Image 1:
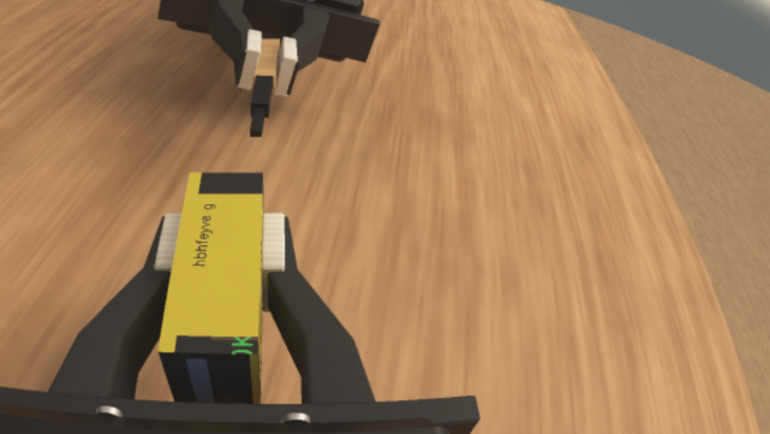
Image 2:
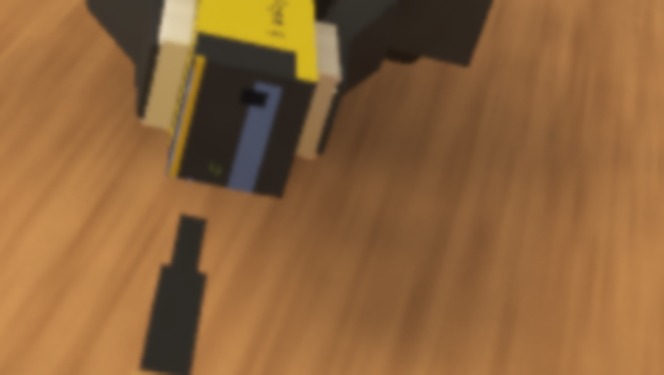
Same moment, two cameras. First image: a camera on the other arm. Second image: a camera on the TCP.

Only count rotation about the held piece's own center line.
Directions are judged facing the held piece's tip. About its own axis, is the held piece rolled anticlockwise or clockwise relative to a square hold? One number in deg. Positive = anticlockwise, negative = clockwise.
13
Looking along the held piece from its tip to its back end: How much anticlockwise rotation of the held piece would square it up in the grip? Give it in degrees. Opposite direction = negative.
-13
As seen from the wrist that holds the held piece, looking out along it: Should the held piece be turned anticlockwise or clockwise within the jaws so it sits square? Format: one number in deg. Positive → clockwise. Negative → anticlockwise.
-13
